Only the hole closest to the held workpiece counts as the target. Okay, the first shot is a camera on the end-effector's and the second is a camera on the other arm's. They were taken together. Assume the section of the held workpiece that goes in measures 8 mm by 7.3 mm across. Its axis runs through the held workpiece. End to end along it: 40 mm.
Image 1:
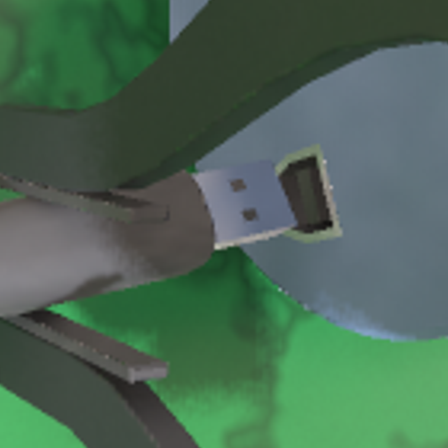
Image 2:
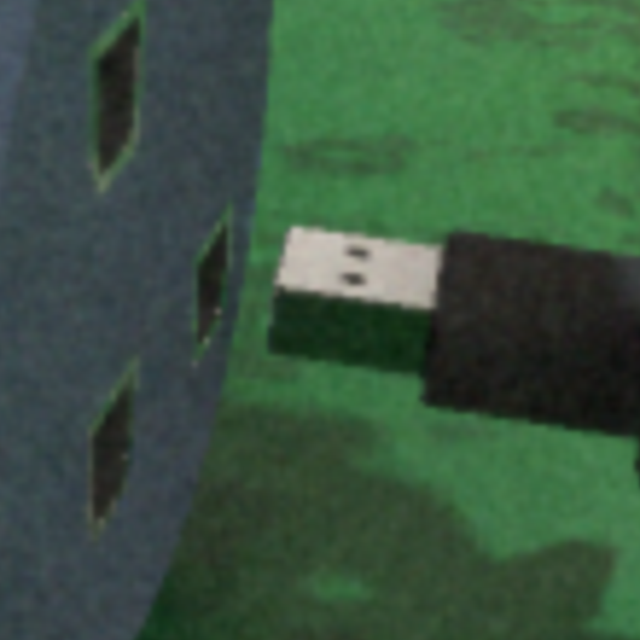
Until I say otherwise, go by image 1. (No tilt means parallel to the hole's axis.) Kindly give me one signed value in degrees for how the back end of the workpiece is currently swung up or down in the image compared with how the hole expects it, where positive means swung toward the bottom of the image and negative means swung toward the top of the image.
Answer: +6°

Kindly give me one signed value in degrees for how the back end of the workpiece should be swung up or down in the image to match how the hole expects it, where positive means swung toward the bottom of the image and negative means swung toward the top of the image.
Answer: -6°

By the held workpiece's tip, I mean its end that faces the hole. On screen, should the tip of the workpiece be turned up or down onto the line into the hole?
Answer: down

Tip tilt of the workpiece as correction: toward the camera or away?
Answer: As correction, the tip should be tilted 2° away from the camera.

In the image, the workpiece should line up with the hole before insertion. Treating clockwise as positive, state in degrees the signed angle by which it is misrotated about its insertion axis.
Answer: -8°
